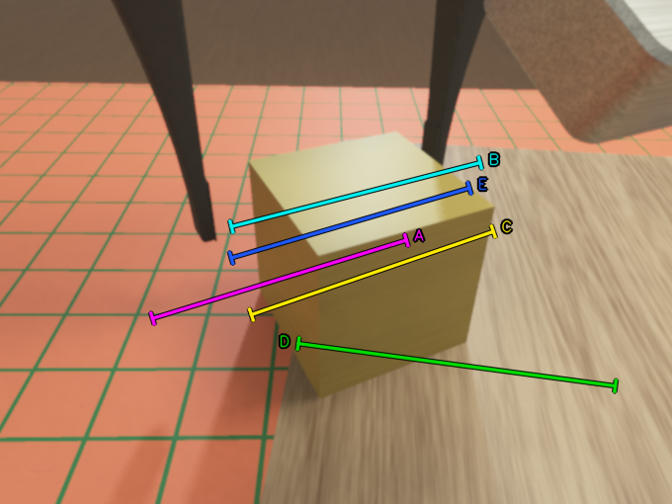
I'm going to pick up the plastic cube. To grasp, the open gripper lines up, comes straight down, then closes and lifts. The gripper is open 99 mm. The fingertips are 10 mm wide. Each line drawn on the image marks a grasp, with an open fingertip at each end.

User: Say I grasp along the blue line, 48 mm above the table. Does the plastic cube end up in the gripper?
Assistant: Yes
